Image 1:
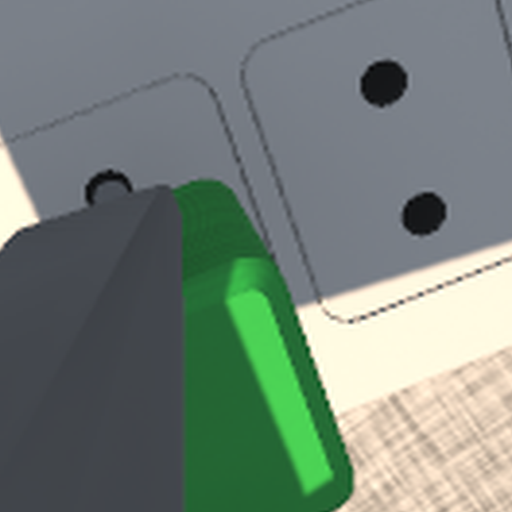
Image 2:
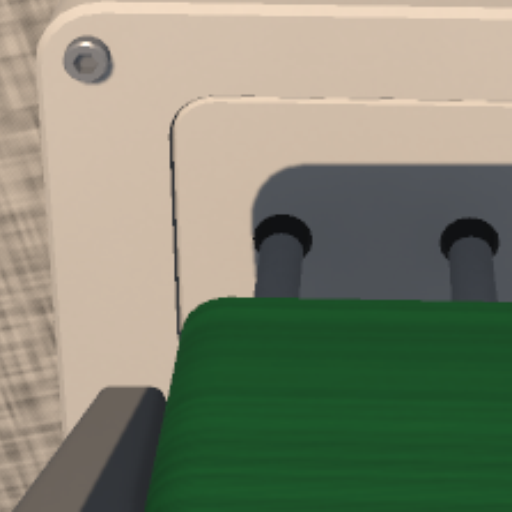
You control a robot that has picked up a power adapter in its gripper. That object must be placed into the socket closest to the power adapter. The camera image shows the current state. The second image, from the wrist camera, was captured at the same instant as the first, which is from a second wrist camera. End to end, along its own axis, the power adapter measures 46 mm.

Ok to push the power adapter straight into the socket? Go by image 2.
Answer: Yes. It's lined up and straight, so push it straight in.

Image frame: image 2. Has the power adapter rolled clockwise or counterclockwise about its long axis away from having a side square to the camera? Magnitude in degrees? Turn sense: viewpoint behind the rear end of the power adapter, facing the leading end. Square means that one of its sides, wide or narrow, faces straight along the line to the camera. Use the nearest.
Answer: 0.0 degrees
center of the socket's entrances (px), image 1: [135, 257]
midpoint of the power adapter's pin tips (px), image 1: [137, 260]
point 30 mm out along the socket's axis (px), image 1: [176, 363]
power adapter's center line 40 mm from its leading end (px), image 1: [195, 411]
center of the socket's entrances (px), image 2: [376, 241]
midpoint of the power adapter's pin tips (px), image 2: [375, 249]
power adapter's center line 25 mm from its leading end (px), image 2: [373, 471]
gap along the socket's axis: 1.1 mm
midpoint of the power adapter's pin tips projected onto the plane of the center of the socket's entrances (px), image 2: [376, 241]
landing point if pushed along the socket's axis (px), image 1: [136, 257]
